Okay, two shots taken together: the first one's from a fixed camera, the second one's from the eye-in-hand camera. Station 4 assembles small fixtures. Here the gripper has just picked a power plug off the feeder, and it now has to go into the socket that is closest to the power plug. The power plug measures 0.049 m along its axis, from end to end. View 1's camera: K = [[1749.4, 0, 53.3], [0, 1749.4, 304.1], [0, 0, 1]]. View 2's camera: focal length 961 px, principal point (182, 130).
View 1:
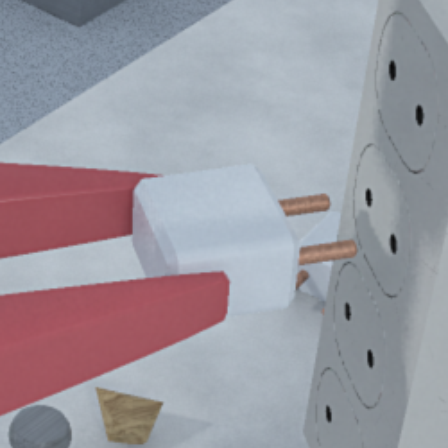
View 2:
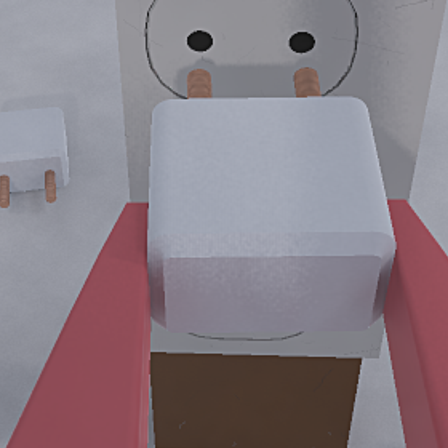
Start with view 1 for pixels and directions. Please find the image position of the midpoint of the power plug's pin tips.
(341, 224)

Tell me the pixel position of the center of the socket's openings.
(380, 220)

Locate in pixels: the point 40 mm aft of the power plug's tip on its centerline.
(183, 247)

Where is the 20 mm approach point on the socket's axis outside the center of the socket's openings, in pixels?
(302, 226)

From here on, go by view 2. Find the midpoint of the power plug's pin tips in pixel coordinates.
(252, 75)

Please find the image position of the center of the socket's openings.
(250, 41)

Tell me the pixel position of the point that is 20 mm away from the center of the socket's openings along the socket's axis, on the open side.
(251, 109)

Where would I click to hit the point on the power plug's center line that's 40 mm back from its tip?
(266, 248)

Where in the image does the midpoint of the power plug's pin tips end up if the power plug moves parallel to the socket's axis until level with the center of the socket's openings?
(251, 42)

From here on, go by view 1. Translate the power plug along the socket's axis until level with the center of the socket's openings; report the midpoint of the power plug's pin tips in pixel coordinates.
(381, 221)

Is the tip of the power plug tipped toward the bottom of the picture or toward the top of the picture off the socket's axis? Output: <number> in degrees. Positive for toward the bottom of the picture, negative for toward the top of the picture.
-3

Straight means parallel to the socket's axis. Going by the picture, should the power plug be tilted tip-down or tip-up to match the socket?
tip-down

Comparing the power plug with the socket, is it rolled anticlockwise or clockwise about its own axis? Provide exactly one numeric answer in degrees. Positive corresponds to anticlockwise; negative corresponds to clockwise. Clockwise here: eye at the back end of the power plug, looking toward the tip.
0

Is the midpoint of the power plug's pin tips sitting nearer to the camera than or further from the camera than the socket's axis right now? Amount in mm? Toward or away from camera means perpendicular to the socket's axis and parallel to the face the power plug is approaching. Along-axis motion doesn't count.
nearer, 0.1 mm

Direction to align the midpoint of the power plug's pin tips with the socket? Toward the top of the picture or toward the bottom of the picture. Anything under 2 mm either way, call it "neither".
neither

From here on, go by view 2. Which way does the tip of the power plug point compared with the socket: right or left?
Left

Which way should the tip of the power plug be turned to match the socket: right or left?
Right
